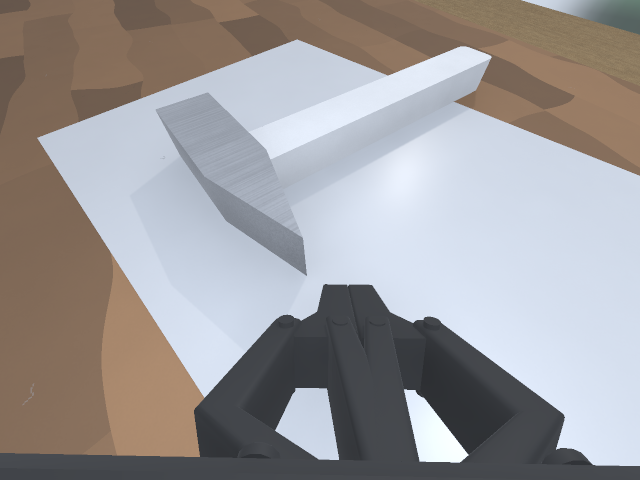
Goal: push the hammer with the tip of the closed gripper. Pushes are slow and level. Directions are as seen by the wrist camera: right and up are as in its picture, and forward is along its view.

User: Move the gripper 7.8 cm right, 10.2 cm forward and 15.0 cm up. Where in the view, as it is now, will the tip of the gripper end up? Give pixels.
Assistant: (431, 85)

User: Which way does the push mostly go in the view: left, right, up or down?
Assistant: up

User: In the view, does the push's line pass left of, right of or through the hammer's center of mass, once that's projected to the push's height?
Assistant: Right of it

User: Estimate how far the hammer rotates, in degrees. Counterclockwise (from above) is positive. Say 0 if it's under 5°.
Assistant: 10
